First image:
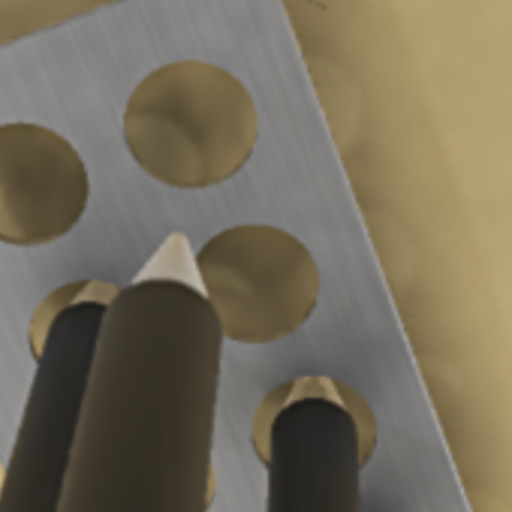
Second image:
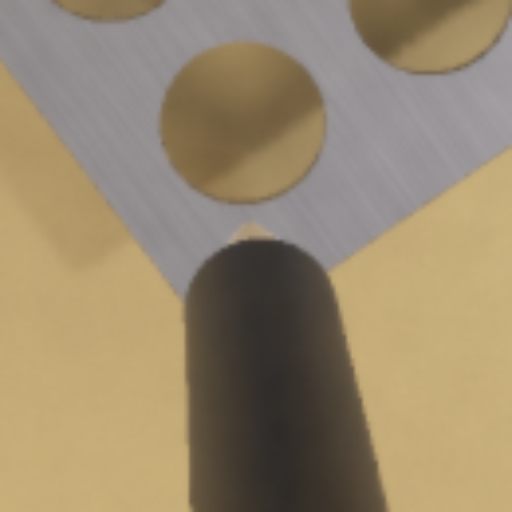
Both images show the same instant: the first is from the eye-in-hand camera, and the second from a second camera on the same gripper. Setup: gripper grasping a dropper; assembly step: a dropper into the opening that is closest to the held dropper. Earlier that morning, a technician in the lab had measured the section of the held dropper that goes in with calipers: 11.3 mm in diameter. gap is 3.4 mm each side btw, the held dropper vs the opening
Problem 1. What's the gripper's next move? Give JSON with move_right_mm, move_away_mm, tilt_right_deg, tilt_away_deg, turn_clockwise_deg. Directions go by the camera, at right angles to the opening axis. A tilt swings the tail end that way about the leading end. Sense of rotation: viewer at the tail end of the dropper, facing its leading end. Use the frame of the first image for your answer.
{"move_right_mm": -0.9, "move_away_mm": 0.5, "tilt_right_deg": 0, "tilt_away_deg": 0, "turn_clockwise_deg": 0}
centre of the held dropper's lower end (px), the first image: (177, 242)
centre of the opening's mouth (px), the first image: (190, 125)
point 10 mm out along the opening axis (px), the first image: (186, 150)
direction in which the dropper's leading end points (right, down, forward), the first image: [0.10, -0.44, 0.89]
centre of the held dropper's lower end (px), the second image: (250, 233)
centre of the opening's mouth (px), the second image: (243, 124)
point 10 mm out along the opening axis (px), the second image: (246, 145)
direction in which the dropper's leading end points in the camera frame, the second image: [-0.06, -0.26, 0.96]
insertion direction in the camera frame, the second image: [-0.06, -0.27, 0.96]
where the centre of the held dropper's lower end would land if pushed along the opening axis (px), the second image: (235, 129)
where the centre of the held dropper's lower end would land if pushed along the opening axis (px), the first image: (197, 122)
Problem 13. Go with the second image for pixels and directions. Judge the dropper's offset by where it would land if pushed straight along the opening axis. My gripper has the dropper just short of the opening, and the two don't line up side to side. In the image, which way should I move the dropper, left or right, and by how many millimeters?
Right, 0.8 mm
